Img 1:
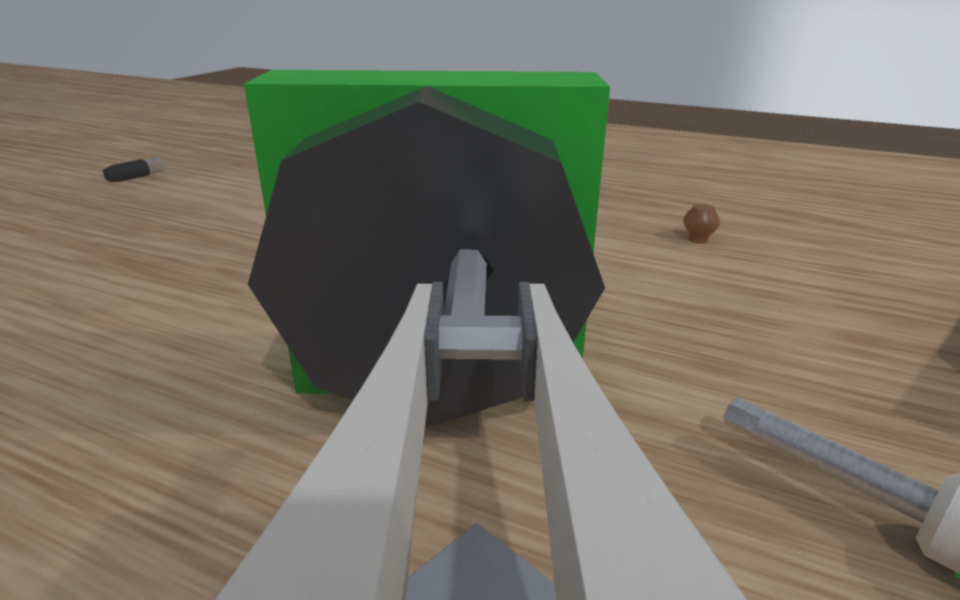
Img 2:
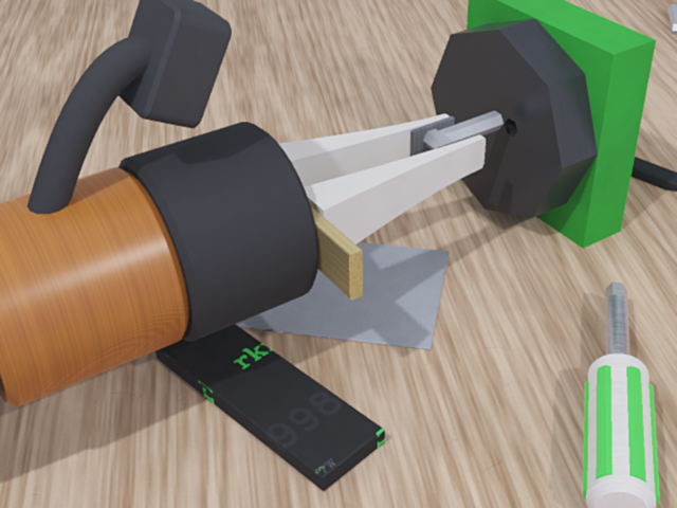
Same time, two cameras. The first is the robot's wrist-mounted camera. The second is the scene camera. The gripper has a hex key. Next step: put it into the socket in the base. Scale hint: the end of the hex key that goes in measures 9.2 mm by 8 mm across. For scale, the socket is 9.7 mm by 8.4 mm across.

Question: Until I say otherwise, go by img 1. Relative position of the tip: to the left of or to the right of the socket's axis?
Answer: left

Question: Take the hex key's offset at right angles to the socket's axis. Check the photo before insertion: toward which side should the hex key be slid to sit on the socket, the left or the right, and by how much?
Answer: The right, 2.1 mm

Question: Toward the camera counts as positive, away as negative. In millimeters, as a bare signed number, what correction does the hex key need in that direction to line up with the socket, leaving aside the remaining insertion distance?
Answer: -5.5

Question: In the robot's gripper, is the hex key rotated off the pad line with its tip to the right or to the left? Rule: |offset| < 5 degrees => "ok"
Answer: ok

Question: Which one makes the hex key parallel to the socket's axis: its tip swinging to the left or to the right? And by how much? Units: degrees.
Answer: 1 degree left

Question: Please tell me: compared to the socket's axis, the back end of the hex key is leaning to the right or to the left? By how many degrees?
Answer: 1 degree left
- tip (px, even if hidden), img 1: (468, 262)
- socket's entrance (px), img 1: (476, 270)
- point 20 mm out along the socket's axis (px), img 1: (475, 305)
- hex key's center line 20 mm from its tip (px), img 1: (465, 299)
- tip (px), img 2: (498, 119)
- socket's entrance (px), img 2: (510, 127)
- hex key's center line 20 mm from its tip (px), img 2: (464, 131)
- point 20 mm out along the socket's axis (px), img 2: (478, 139)
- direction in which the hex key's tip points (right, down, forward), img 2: [0.85, -0.34, 0.39]
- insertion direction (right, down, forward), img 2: [0.85, -0.34, 0.42]
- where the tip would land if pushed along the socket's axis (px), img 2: (509, 115)
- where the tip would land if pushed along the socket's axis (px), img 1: (469, 251)
